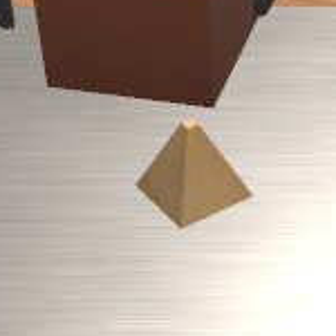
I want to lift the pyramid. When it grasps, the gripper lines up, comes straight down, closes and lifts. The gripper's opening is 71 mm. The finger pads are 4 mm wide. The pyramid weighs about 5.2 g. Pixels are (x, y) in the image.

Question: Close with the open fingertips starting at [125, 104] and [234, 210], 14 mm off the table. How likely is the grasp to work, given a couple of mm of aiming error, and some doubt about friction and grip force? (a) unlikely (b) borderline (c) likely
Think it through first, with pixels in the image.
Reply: Way in: clear.
The fingers overlap it by 14 mm from their tips.
Width at the pads: 15 mm
Once gripped, the pads press on it about 25° from head-on.
Weight: about 5.2 g
Center of mass: [192, 171], 3 mm horizontally from the middle of where it's gripped
The pads can hold that.
Answer: c
